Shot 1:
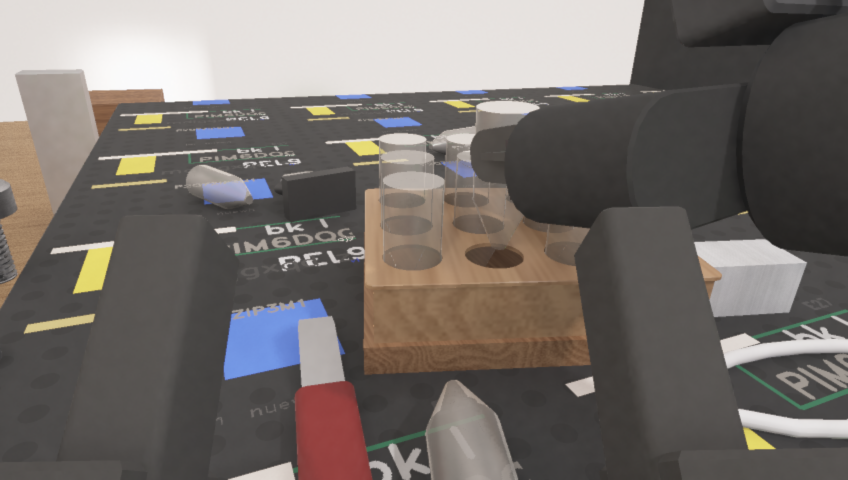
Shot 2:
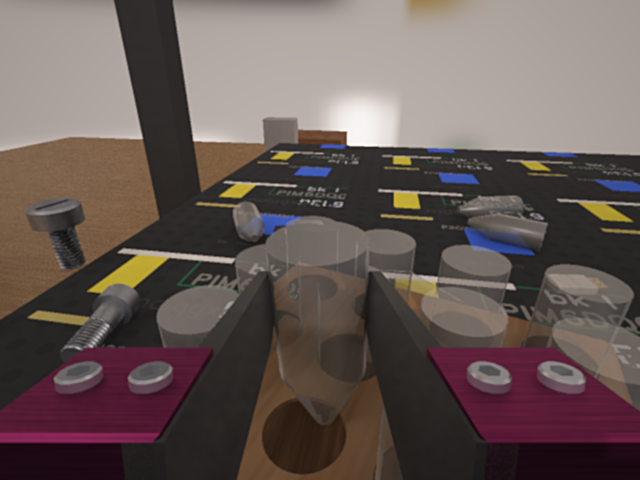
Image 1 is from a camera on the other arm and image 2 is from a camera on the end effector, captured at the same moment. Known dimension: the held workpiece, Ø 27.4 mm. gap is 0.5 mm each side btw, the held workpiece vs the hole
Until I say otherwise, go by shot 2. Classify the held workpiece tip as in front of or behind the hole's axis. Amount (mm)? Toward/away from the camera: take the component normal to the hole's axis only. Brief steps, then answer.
Shot 2: tip at (324, 416), hole at (304, 431)
Shot 1: tip at (498, 246), hole at (494, 255)
Let g be the gap along the axis, d the offset away from shot 2's camera, and s the offset to the right in shot 2
s ≈ 7.1 mm
In shot 2 it looks 4.2 mm out along the axis: 0.59 g + 0.8 d - 0.04 s = 4.2
In shot 1 it looks 4.3 mm out along the axis: 0.9 g + 0.31 d + 0.29 s = 4.3
Solving: g = 0.7 mm, d = 5.1 mm
Answer: Behind, 5.1 mm
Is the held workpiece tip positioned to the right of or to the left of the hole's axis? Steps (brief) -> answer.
Tip at (324, 416), hole at (304, 431)
Gap along the axis ≈ 0.8 mm
Pushed straight in, it lands at (324, 417)
Its miss has a component of 20.6 px to the right
Scale that way ≈ 2.91 px/mm
Offset = 20.6 / 2.91 = 7.1 mm
Answer: Right
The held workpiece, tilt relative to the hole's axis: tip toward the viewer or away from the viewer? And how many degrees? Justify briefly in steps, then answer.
Tip at (324, 416)
50 mm back along its center line: (319, 297)
If it were straight, that would be at (325, 296)
The difference has a component of 0.4 px toward the viewer
At about 1.99 px/mm, that's 0.4 / 1.99 = 0.2 mm
Its top leans asin(0.2 / 50) = 0° that way
Answer: 0 degrees
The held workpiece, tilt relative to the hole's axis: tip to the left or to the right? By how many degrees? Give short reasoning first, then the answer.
Tip at (324, 416)
50 mm back along its center line: (319, 297)
If it were straight, that would be at (325, 296)
The difference has a component of 6.2 px to the left
At about 3.46 px/mm, that's 6.2 / 3.46 = 1.8 mm
Its top leans asin(1.8 / 50) = 2° that way, so its tip points to the right
Answer: Right, 2 degrees
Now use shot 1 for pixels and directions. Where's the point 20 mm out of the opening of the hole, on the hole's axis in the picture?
(497, 216)
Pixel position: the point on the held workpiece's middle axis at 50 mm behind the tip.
(505, 147)
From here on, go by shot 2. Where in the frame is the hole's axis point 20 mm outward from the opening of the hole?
(303, 388)
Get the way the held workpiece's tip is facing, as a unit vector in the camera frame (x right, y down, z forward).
[0.04, 0.90, 0.43]
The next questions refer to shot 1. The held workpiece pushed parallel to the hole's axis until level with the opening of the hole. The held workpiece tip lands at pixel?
(498, 248)
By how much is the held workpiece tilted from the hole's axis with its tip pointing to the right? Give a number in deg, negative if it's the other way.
1
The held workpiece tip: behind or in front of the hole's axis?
Behind
